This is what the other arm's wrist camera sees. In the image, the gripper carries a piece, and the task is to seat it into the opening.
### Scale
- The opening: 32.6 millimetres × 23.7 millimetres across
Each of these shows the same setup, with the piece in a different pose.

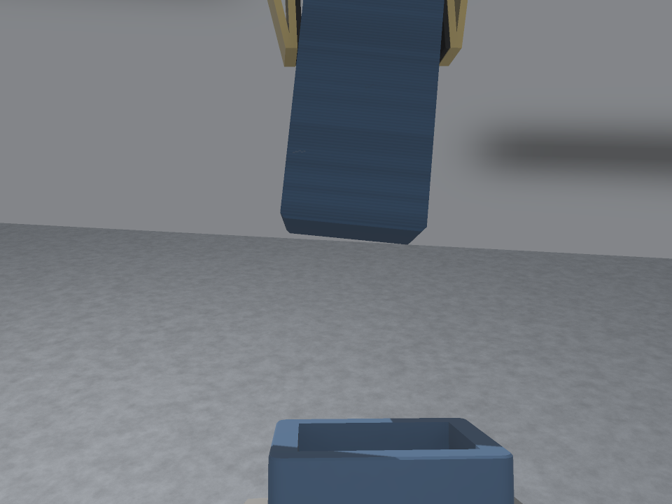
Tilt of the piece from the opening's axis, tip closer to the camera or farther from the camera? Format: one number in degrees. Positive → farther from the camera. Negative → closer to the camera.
-3

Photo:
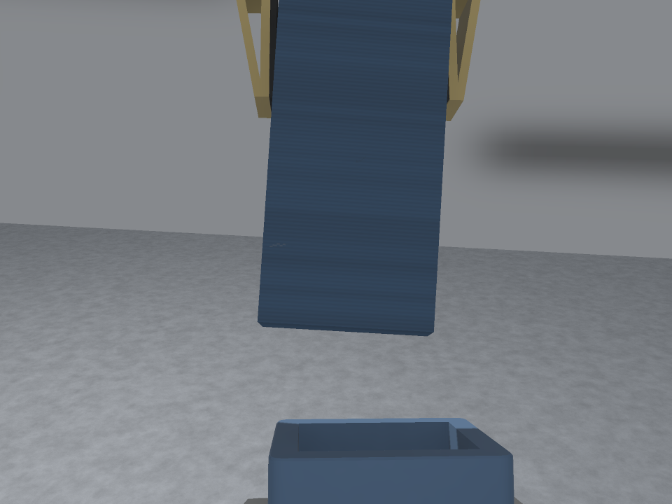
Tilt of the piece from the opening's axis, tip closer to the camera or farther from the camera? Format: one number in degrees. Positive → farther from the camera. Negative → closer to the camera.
2

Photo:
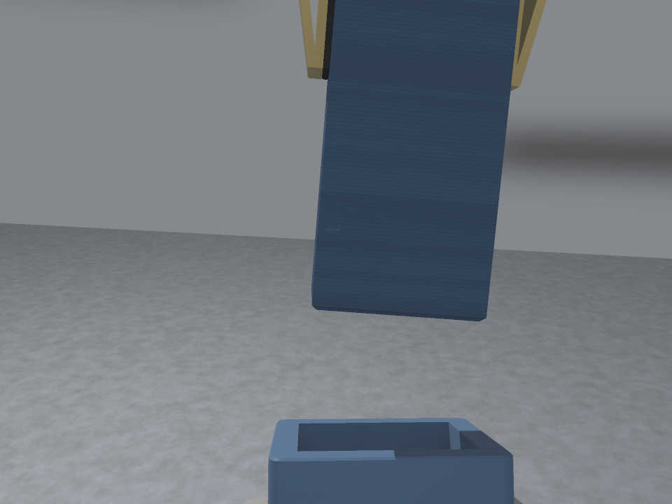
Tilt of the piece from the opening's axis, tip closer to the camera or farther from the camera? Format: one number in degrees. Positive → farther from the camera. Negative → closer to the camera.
10
